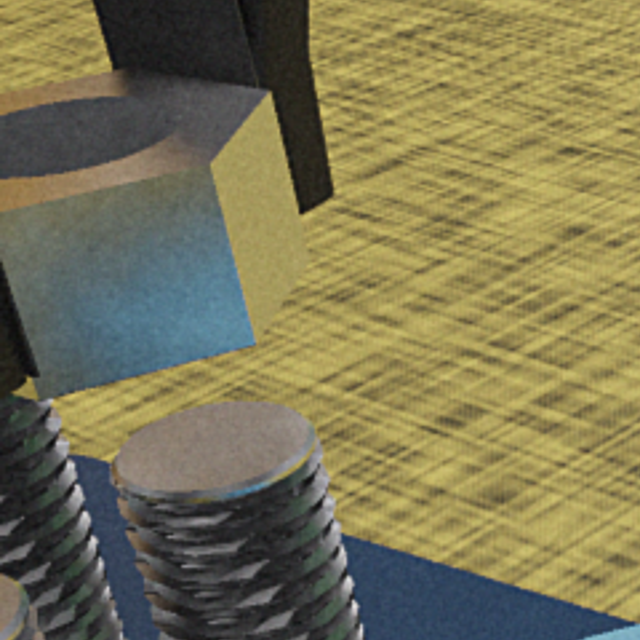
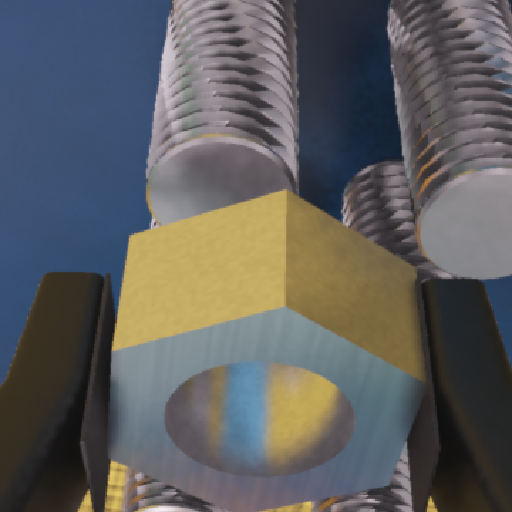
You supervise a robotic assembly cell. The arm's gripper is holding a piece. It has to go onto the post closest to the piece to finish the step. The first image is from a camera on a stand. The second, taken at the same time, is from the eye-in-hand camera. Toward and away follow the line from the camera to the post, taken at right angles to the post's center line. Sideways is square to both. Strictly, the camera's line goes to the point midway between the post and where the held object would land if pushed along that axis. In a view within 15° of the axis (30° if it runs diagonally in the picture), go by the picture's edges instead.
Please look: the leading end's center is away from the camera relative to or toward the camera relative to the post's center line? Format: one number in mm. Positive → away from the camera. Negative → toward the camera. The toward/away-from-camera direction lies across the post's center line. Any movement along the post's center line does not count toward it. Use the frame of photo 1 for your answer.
-2.4

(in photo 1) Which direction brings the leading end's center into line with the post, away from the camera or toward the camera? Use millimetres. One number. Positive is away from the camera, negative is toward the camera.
2.4

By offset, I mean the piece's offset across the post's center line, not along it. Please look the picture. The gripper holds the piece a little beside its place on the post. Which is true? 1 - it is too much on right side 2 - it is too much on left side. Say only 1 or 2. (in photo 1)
2

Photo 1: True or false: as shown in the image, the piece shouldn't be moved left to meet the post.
True

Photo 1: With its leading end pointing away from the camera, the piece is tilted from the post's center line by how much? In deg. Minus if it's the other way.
-1

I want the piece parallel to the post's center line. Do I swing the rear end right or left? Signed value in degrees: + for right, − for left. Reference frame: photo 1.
0
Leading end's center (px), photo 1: (112, 312)
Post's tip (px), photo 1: (213, 444)
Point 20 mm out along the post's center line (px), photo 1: (171, 287)
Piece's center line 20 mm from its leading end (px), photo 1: (62, 139)
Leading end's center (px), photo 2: (263, 305)
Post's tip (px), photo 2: (221, 199)
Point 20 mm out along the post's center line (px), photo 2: (216, 293)
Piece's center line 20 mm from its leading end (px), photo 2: (259, 420)
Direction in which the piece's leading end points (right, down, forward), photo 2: [0.03, -0.71, 0.70]
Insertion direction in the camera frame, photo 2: [0.02, -0.70, 0.72]
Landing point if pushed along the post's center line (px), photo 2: (264, 214)
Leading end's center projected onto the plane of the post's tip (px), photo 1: (155, 466)
